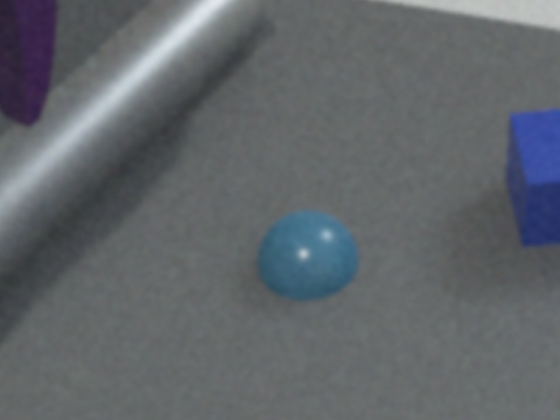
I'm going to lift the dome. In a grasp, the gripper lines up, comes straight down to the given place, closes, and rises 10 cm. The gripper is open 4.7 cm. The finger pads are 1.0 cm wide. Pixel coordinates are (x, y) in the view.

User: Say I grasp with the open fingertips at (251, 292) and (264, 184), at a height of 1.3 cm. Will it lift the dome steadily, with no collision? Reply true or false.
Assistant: false
